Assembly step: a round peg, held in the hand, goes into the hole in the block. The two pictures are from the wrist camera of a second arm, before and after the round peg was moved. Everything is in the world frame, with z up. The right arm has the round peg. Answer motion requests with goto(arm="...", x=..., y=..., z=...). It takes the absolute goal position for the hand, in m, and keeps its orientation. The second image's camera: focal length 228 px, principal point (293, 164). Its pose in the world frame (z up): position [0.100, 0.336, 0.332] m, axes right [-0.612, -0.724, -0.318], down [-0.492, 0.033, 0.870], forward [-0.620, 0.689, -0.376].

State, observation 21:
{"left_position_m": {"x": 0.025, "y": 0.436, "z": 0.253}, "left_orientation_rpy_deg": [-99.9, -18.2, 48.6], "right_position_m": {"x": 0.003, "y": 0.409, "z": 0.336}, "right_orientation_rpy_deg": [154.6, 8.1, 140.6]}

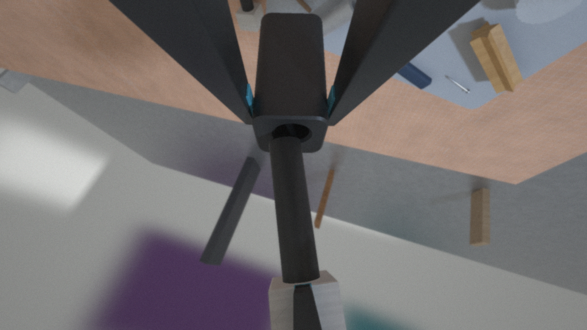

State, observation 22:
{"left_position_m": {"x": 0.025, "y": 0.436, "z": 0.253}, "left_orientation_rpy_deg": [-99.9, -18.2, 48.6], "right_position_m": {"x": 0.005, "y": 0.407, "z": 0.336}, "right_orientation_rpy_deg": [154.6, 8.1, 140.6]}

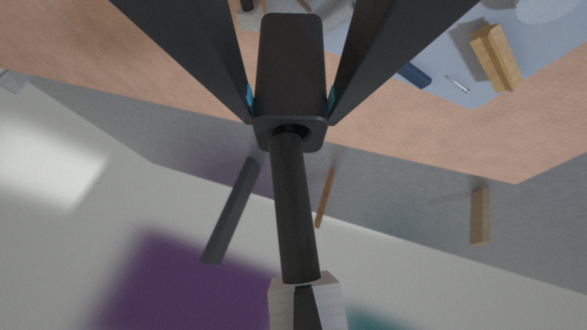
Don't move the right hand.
goto(arm="right", x=0.005, y=0.407, z=0.336)
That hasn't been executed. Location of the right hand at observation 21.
{"x": 0.003, "y": 0.409, "z": 0.336}
